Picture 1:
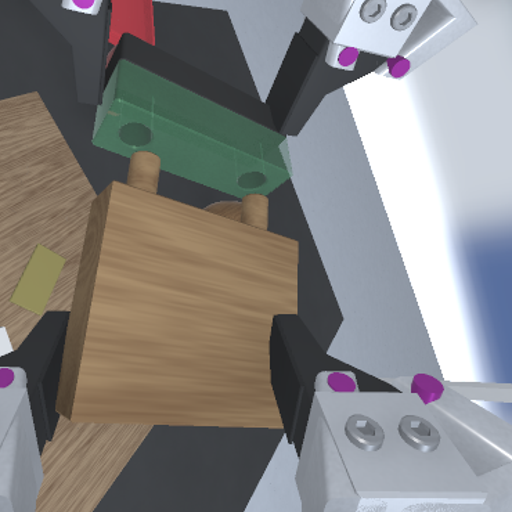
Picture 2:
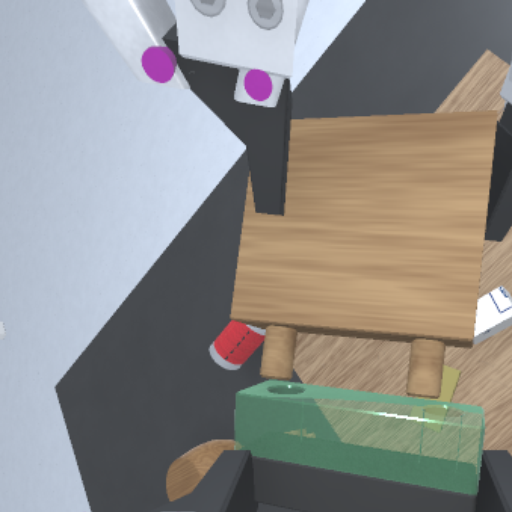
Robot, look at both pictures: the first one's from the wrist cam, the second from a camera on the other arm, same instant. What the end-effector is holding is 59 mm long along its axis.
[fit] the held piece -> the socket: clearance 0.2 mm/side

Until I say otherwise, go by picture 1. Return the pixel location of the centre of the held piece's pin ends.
(204, 179)

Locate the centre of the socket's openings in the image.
(197, 160)

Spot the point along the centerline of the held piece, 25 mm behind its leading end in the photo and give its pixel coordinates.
(196, 268)

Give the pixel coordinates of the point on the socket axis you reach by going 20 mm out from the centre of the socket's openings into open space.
(199, 227)

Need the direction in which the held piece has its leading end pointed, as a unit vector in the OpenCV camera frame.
[0.10, -0.94, 0.32]

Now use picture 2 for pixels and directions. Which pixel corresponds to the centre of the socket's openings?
(361, 399)

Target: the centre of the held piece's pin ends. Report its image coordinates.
(345, 387)

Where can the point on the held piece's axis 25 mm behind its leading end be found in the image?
(358, 279)

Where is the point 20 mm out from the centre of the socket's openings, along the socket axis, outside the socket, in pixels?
(367, 306)

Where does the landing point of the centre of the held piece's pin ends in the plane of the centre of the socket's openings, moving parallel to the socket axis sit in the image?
(345, 392)

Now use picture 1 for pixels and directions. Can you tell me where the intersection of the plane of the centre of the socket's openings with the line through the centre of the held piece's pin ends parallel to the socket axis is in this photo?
(204, 175)

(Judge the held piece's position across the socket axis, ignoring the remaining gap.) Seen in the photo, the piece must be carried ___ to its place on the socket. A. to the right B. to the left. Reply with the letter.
B

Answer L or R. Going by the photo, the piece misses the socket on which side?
R

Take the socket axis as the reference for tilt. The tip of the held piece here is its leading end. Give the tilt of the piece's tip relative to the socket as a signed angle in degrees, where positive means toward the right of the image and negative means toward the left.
+6°

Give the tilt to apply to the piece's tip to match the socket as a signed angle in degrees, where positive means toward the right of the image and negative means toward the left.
-6°

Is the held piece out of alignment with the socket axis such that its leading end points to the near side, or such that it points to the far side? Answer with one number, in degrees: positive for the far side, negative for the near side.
-10

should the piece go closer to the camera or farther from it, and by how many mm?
closer to the camera, 6.3 mm

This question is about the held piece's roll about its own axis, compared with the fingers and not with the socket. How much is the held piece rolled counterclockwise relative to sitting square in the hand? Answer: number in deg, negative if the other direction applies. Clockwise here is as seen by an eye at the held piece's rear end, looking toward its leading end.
-29

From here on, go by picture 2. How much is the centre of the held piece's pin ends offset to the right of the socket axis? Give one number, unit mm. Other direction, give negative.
-3.6

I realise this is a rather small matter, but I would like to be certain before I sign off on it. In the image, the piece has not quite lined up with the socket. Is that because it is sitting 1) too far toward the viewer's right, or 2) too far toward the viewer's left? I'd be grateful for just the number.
2
